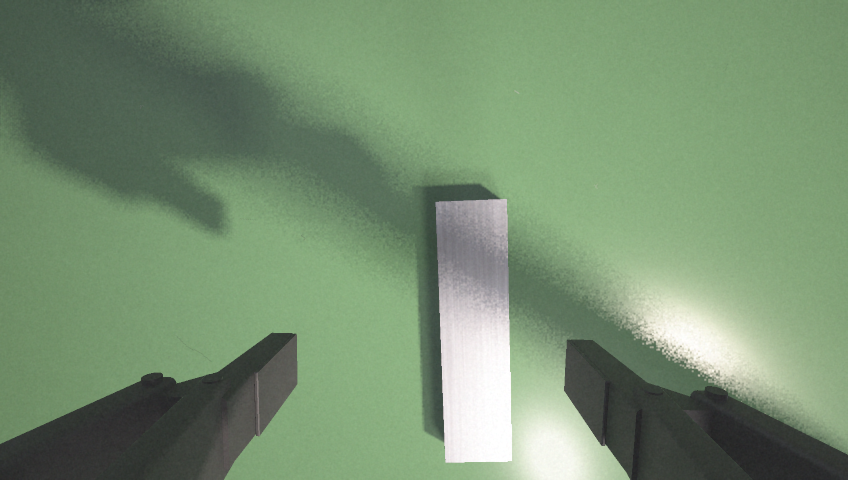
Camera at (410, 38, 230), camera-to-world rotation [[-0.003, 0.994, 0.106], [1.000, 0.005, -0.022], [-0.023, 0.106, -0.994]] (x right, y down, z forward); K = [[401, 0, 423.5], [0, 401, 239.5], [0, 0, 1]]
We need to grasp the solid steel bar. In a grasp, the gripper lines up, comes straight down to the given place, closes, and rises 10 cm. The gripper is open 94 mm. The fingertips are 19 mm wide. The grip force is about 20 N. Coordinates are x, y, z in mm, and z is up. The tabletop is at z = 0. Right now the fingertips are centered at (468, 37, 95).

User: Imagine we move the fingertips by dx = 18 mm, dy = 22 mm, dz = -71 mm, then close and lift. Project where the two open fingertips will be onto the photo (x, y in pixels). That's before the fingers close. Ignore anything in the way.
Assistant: (384, 338) and (562, 342)

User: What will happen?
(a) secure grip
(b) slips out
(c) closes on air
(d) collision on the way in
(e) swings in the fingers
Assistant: c
